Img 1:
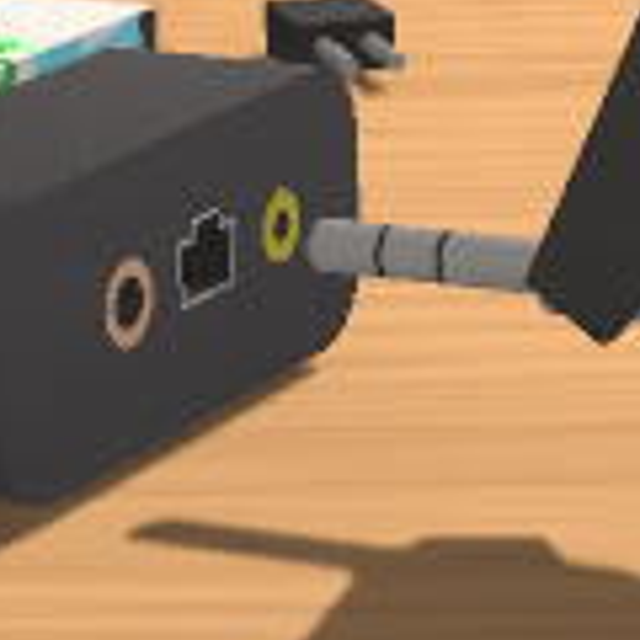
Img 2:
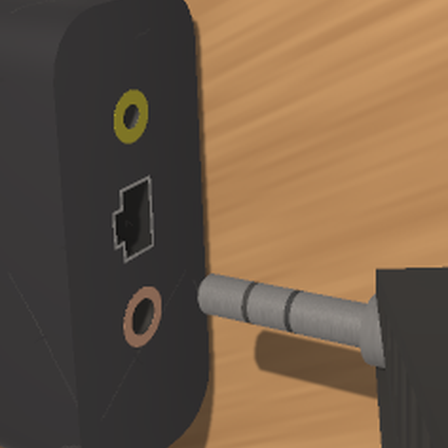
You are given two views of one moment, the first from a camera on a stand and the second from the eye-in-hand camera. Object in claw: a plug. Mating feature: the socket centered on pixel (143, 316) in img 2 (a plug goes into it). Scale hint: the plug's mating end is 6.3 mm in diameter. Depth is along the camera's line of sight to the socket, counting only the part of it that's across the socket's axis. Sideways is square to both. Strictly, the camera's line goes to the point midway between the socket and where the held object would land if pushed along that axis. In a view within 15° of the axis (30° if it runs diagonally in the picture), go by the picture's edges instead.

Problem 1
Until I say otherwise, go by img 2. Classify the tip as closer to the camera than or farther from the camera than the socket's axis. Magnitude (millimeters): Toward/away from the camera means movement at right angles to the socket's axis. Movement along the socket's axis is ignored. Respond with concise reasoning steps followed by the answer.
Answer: Img 2: tip at (205, 292), socket at (143, 316)
Img 1: tip at (315, 243), socket at (129, 303)
Let g be the gap along the axis, d the offset away from img 2's camera, and s the offset downward in img 2
s ≈ -6.7 mm
In img 2 it looks 8.4 mm out along the axis: 0.82 g + 0.57 d + 0.01 s = 8.4
In img 1 it looks -9.9 mm across the axis (down is positive): 0.97 d - 0.24 s = -9.9
Solving: g = 18.6 mm, d = -11.9 mm
Answer: Closer, 11.9 mm

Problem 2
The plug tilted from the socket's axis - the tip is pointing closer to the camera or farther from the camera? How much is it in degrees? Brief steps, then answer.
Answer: Tip at (205, 292)
30 mm back along its center line: (376, 328)
If it were straight, that would be at (376, 341)
The difference has a component of 2.7 px closer to the camera
At about 2.83 px/mm, that's 2.7 / 2.83 = 1.0 mm
Its rear end leans asin(1.0 / 30) = 2° that way, so its tip points farther from the camera
Answer: Farther, 2°

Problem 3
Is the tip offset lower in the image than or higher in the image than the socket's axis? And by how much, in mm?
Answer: Higher, 6.7 mm
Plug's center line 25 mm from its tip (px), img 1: (512, 264)
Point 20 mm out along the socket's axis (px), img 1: (276, 323)
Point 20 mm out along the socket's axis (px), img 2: (237, 346)
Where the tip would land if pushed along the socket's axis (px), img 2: (116, 266)
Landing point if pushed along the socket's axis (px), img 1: (178, 226)

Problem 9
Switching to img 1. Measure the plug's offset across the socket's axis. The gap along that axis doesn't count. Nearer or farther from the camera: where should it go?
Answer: nearer

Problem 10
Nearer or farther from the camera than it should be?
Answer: farther

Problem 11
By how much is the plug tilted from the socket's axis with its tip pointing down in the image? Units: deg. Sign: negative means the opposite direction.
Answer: 1

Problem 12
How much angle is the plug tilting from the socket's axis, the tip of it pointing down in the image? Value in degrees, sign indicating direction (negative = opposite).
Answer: 1
